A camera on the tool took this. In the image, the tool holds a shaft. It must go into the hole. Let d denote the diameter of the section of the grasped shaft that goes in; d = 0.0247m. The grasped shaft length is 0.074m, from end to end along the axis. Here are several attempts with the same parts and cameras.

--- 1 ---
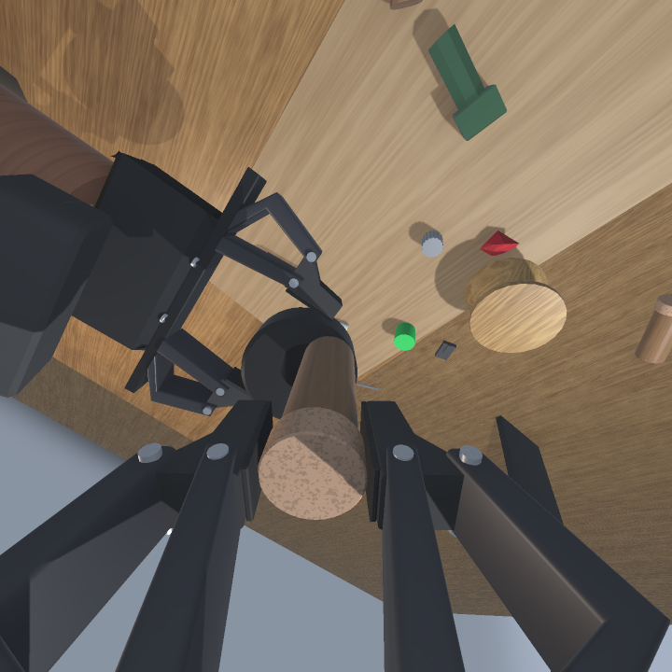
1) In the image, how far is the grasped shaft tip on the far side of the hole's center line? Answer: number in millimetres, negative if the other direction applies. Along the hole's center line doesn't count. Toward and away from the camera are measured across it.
-6.5
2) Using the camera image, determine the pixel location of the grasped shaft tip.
(328, 359)
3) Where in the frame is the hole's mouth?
(306, 368)
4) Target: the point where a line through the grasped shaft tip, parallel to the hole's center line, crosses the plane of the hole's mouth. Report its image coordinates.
(328, 358)

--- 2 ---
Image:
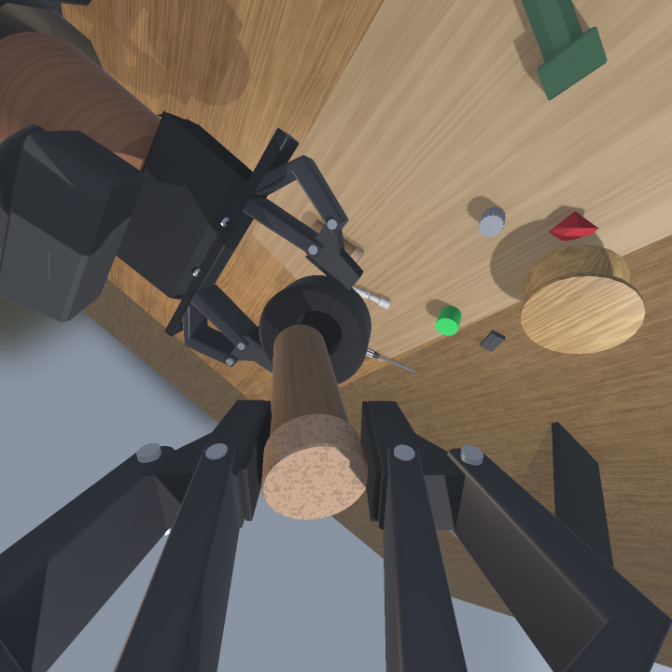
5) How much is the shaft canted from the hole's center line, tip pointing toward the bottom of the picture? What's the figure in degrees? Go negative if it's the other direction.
-2.3
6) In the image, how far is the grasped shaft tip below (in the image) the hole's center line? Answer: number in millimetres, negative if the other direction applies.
1.5
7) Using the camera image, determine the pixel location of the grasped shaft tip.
(299, 347)
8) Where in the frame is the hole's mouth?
(317, 334)
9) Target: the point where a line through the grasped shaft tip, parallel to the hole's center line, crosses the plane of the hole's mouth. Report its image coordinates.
(307, 336)
